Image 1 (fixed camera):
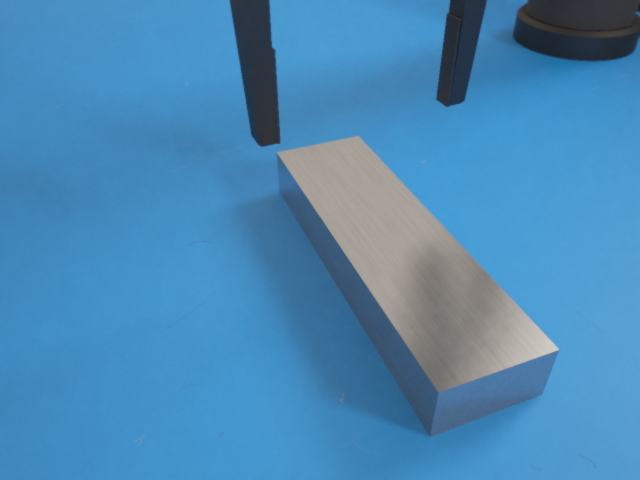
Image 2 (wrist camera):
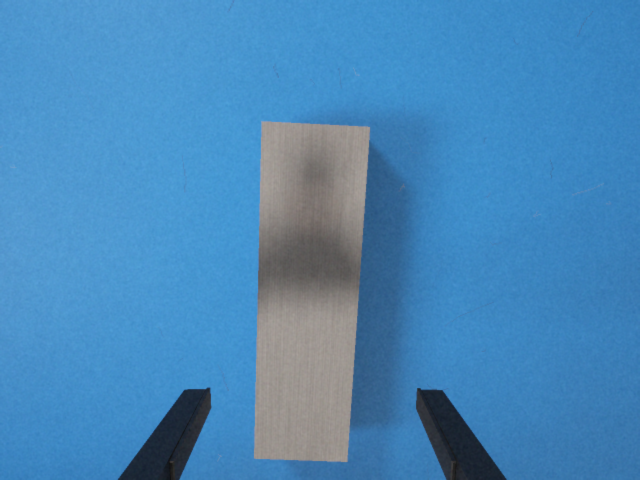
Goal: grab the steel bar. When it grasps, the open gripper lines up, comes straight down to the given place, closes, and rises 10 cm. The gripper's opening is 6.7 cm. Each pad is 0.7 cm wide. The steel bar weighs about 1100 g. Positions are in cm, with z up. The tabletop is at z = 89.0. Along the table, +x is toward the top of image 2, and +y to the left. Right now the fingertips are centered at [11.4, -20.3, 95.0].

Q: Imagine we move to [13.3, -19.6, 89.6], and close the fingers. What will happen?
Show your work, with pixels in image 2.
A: Open fingertips: [225, 291] and [371, 292]
Their height above the table: 0.6 cm
Way in: clear.
The fingers overlap it by 1.6 cm from their tips.
Width at the pads: 4.2 cm
Once gripped, the pads press on it head-on.
Weight: about 1100 g
Center of mass: [308, 296], 0.1 cm horizontally from the middle of where it's gripped
The pads can hold that.
Answer: It's held firmly, and lifts cleanly.
